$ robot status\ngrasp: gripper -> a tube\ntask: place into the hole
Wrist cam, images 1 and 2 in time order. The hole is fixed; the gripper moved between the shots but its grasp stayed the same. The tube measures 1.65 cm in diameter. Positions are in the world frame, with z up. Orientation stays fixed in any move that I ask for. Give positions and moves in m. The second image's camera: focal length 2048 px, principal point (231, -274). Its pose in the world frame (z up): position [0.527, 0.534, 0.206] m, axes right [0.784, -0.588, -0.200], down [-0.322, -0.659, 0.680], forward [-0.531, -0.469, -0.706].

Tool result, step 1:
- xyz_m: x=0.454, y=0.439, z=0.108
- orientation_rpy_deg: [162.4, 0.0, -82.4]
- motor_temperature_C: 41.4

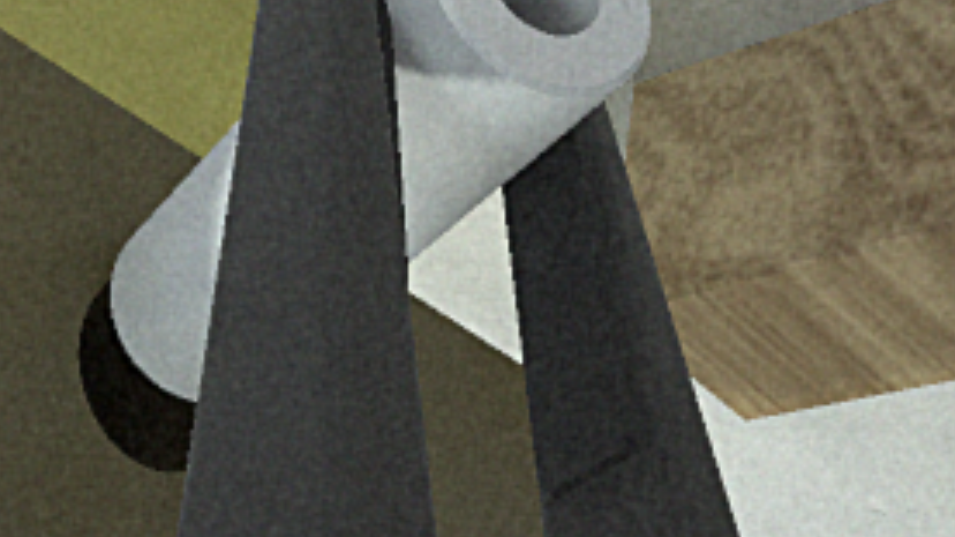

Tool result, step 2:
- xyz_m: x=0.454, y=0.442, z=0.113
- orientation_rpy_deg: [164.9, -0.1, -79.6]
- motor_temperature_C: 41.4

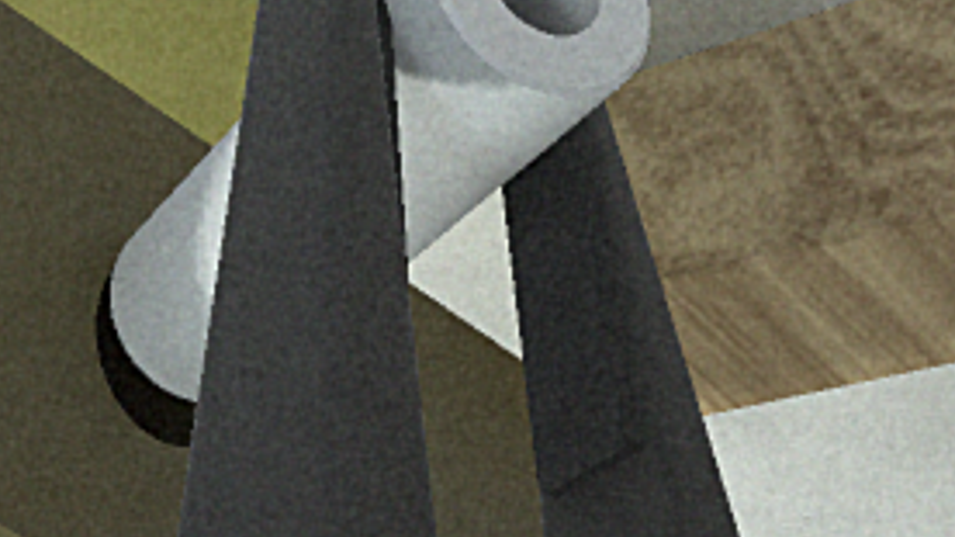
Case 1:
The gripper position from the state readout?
x=0.454, y=0.442, z=0.113
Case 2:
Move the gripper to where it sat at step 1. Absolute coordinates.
x=0.454, y=0.439, z=0.108
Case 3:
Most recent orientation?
[164.9, -0.1, -79.6]
